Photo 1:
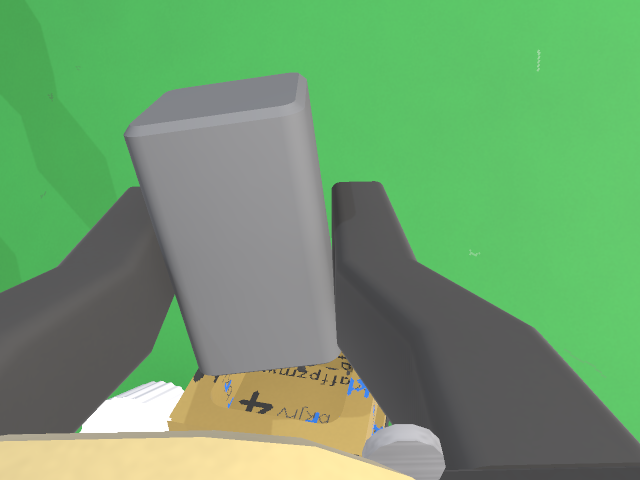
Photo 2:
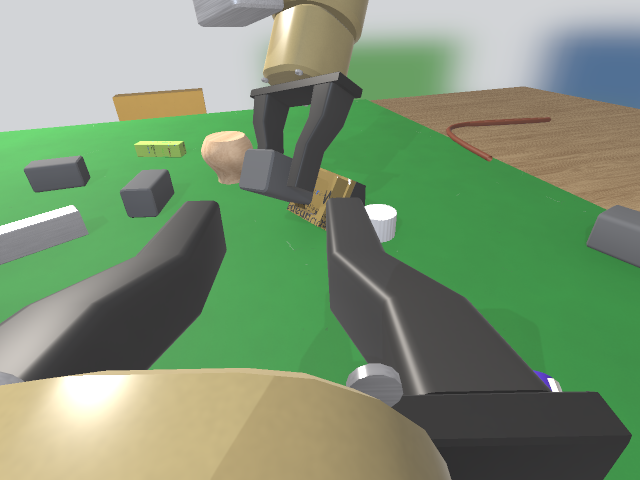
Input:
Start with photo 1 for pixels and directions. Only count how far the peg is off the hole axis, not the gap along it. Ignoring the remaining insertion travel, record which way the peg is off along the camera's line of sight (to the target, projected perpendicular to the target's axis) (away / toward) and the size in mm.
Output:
Toward, 3.1 mm
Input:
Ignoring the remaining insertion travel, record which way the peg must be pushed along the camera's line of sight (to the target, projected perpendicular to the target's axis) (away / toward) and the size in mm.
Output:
Away, 3.1 mm
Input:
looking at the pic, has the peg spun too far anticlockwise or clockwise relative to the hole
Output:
anticlockwise
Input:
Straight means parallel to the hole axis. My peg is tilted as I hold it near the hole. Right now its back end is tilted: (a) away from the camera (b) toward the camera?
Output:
a
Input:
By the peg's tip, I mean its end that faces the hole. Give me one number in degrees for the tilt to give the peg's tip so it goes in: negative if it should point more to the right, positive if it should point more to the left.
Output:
+7°
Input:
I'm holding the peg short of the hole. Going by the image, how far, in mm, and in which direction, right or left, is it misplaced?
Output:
2.4 mm, left
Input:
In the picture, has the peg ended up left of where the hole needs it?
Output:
Yes
